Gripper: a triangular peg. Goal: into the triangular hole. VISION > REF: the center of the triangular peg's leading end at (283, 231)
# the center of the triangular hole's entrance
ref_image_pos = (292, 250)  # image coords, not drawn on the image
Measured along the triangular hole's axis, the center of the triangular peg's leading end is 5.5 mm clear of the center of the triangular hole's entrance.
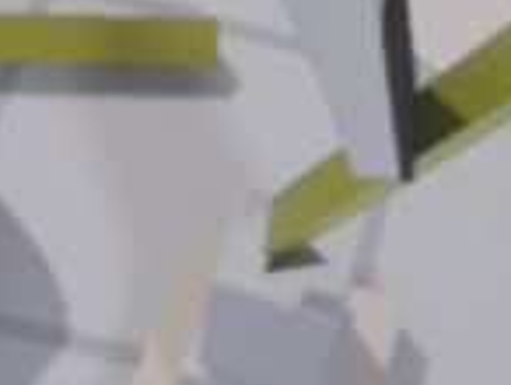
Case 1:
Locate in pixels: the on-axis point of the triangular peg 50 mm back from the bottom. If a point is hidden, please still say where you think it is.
(470, 108)
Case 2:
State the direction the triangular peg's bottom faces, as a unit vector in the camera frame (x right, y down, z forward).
[-0.45, 0.26, 0.85]
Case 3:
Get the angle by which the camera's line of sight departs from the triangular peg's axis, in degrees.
23 deg
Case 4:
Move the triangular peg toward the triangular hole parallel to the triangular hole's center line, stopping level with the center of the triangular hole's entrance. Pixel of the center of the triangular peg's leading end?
(278, 253)
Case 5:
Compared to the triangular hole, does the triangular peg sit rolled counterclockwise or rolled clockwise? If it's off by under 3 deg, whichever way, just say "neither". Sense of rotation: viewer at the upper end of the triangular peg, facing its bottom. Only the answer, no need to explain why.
Counterclockwise
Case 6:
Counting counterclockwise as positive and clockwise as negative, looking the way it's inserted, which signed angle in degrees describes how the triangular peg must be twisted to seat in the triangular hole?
-12°
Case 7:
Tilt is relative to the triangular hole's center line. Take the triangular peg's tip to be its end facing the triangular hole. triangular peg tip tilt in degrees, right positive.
-16
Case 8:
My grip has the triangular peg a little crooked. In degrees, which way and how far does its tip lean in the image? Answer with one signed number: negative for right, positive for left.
16°
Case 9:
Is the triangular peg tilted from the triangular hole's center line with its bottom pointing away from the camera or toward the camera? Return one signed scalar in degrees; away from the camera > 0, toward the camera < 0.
13
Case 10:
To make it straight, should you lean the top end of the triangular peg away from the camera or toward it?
away
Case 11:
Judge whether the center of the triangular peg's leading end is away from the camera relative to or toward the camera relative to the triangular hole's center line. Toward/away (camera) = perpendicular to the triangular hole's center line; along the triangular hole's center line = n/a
Toward
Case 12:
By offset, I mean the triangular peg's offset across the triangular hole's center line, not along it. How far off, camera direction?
1 mm too close to the camera.
